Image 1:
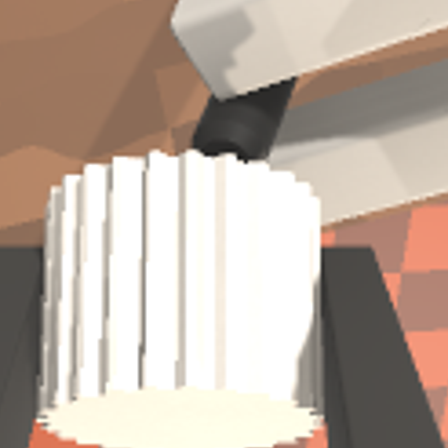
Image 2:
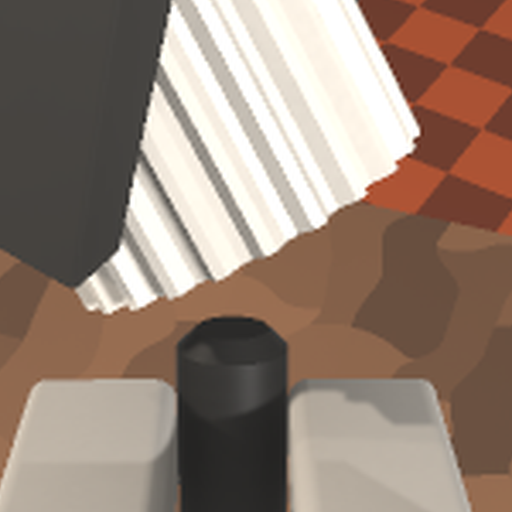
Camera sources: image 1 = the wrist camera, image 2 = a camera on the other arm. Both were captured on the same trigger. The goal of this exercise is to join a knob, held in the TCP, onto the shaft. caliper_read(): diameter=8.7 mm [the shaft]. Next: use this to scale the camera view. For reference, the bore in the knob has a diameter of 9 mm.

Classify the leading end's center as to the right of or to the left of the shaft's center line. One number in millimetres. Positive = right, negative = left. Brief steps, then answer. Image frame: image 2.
Leading end at (248, 210), shaft at (232, 327)
Gap along the axis ≈ 8.7 mm
Pushed straight on, it lands at (248, 319)
Its miss has a component of 16.0 px right
Scale that way ≈ 13.01 px/mm
Offset = 16.0 / 13.01 = 1.2 mm
=> 1.2
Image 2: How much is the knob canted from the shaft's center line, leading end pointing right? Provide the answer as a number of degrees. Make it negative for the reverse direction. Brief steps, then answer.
Leading end at (248, 210)
10 mm back along its center line: (186, 95)
If it were straight, that would be at (249, 80)
The difference has a component of 62.7 px left
At about 13.53 px/mm, that's 62.7 / 13.53 = 4.6 mm
Its rear end leans asin(4.6 / 10) = 27° that way, so its leading end points right
=> 27
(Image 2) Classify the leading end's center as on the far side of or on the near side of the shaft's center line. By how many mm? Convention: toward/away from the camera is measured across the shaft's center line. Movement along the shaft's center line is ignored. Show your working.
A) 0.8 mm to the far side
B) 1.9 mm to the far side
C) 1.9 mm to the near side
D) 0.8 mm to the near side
Image 2: leading end at (248, 210), shaft at (232, 327)
Image 1: leading end at (183, 208), shaft at (225, 159)
Let g be the gap along the axis, d the offset away from image 2's camera, and s the offset to the right in image 2
s ≈ 1.2 mm
In image 2 it looks 8.9 mm out along the axis: 0.95 g + 0.32 d = 8.9
In image 1 it looks -2.2 mm across the axis (right is positive): -0.69 d - 0.72 s = -2.2
Solving: g = 8.7 mm, d = 1.9 mm
=> B
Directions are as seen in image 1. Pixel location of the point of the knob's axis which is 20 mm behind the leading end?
(181, 391)
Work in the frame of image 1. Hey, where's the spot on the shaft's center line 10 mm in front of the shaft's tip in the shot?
(200, 221)
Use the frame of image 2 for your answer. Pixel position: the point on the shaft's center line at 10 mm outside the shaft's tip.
(232, 200)
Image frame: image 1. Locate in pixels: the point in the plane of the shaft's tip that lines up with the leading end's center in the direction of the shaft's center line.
(205, 155)
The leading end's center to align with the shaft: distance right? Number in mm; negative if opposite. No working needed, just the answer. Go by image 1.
2.2
